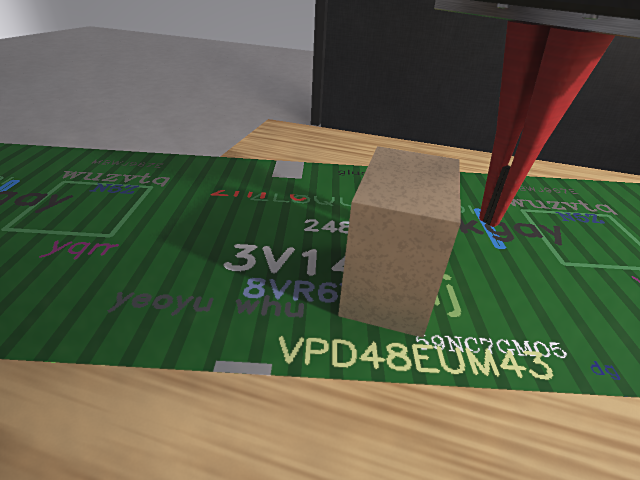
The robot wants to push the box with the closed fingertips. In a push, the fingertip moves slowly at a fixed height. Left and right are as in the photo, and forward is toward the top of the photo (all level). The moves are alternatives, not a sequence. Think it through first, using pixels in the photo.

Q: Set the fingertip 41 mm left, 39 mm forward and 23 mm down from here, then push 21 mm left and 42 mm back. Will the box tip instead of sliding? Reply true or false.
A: Center of mass: (399, 237)
Path: (396, 215) to (372, 252)
The push is 10 mm up, and the edge of the base is 32 mm past the center of mass.
Tipping takes table friction over about 3.2, and most tables have less.
Answer: false

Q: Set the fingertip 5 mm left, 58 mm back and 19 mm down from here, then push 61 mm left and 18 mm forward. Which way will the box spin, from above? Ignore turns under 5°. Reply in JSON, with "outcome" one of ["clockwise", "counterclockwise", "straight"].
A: Center of mass: (399, 237)
Path: (510, 325) to (375, 292)
Looking along the push, its line passes 23 mm left of the center of mass.
Pushing on the left turns it clockwise.
Answer: {"outcome": "clockwise"}

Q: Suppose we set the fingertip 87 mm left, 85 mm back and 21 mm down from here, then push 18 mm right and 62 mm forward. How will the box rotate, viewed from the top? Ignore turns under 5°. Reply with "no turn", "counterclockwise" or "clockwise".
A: Center of mass: (399, 237)
Path: (334, 372) to (364, 273)
Looking along the push, its line passes 14 mm left of the center of mass.
Pushing on the left turns it clockwise.
Answer: clockwise

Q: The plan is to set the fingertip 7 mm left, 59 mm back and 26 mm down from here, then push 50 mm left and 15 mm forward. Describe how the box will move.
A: Center of mass: (399, 237)
Path: (500, 335) to (389, 308)
Looking along the push, its line passes 24 mm left of the center of mass.
Pushing on the left turns it clockwise.
Answer: It slides, and turns clockwise by about 40° (seen from above).

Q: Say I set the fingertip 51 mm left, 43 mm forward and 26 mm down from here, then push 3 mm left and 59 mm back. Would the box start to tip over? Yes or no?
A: Center of mass: (399, 237)
Path: (381, 216) to (389, 271)
The push is 6 mm up, and the edge of the base is 33 mm past the center of mass.
Tipping takes table friction over about 5.5, and most tables have less.
Answer: No

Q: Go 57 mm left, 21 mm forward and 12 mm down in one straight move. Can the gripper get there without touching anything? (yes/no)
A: Path of the gripper's tip: (488, 222) to (378, 216)
Height above the table: 32 mm to 20 mm
After 25 mm, a finger hits the box at (458, 160).
Answer: no
